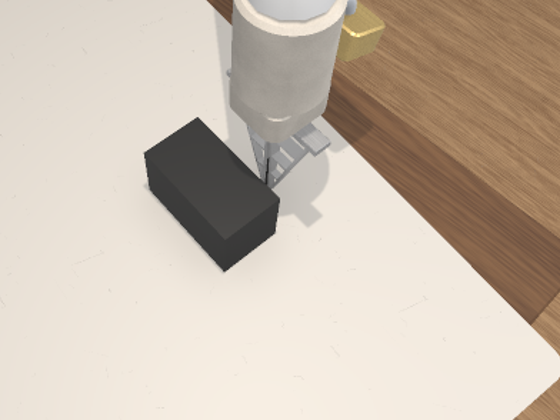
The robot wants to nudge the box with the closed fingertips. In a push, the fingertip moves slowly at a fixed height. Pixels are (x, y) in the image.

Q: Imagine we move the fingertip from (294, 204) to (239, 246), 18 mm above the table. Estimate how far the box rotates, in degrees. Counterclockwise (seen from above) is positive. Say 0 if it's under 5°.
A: -33
